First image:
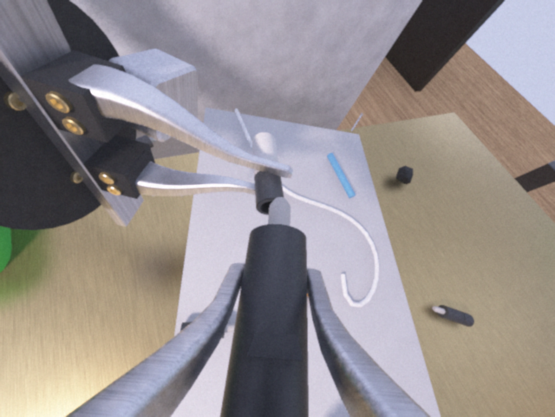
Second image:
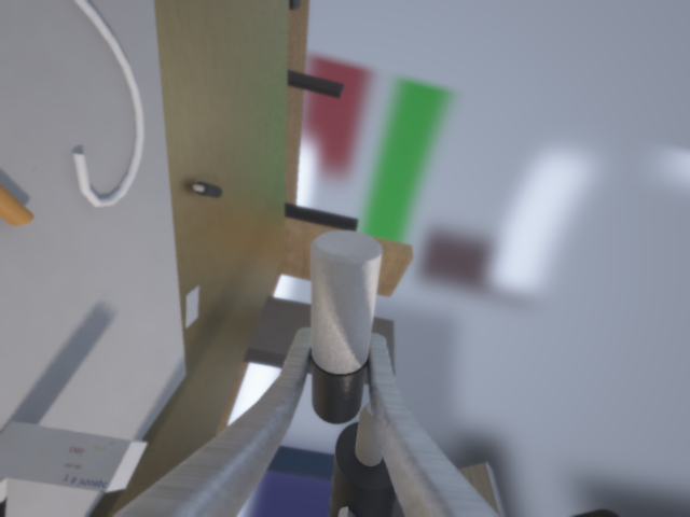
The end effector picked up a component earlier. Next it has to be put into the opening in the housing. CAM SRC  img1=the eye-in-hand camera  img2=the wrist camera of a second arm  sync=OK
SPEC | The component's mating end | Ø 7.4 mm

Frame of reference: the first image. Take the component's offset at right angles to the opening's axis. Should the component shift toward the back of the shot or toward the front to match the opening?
Toward the back
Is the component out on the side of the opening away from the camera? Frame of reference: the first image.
No
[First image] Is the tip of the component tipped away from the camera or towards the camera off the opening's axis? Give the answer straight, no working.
Away
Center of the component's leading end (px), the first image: (280, 201)
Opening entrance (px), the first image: (270, 207)
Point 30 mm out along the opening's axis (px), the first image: (278, 284)
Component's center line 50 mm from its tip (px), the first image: (267, 384)
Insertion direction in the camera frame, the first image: [-0.11, -0.82, 0.56]
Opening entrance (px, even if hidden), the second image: (336, 399)
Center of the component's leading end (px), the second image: (375, 408)
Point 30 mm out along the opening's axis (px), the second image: (332, 465)
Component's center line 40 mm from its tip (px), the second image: (359, 513)
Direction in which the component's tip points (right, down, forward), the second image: [0.09, -0.95, -0.30]
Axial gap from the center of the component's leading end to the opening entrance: 4.0 mm
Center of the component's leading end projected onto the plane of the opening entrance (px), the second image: (377, 398)
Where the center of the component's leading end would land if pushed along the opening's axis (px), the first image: (279, 192)
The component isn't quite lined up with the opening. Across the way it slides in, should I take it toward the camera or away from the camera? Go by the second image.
toward
